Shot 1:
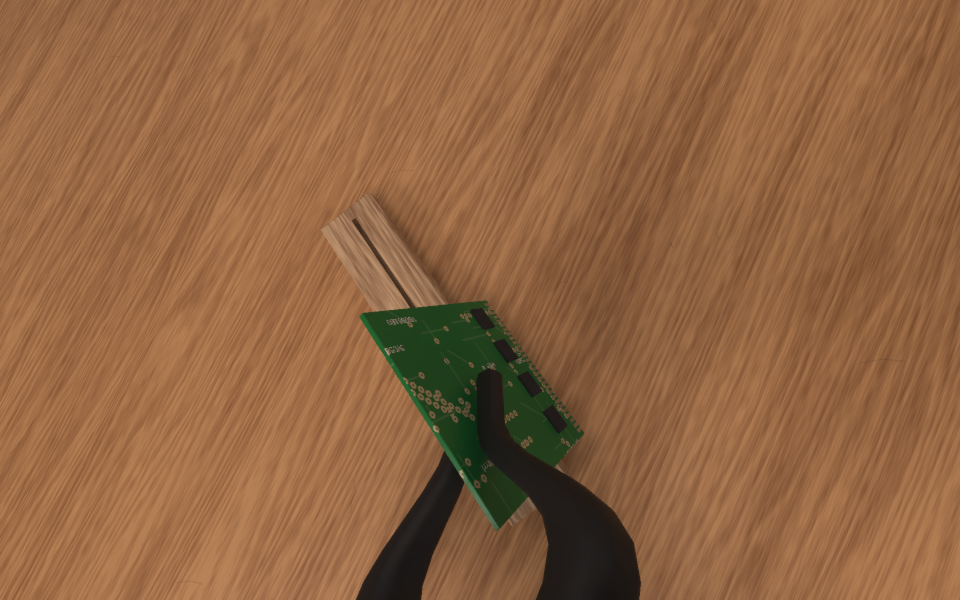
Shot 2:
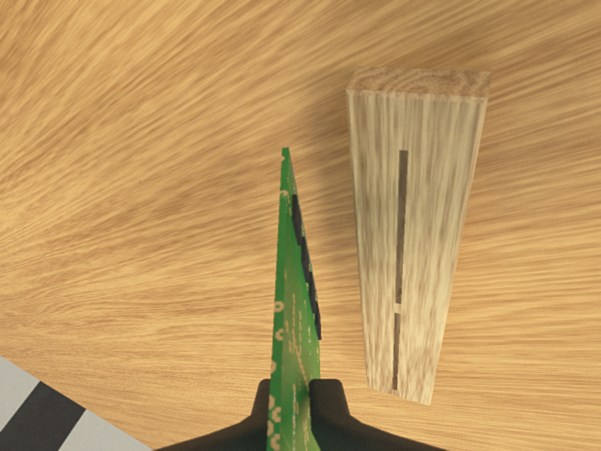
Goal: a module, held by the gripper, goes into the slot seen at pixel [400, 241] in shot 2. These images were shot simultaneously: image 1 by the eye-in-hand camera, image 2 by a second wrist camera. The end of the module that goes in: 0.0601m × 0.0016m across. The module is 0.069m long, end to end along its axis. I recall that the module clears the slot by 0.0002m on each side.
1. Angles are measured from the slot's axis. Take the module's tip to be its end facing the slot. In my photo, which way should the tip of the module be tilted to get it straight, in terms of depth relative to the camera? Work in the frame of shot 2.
Toward the camera

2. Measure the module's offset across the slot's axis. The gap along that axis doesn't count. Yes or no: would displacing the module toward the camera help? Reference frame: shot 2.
Yes

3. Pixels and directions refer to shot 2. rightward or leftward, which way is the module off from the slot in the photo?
leftward

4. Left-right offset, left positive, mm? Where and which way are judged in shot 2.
25.3 mm

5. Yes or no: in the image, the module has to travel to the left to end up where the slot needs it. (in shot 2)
No

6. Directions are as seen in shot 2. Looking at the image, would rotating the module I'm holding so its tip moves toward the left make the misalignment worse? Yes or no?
Yes

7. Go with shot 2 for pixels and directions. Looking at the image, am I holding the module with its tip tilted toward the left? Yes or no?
Yes

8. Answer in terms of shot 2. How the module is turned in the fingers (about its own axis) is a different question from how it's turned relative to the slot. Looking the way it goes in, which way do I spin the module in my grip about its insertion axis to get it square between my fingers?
Clockwise

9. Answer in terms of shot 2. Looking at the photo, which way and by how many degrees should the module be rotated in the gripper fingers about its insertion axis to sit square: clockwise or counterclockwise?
clockwise, 8.0°

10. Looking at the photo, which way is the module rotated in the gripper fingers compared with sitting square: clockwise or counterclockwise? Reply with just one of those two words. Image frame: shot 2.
counterclockwise
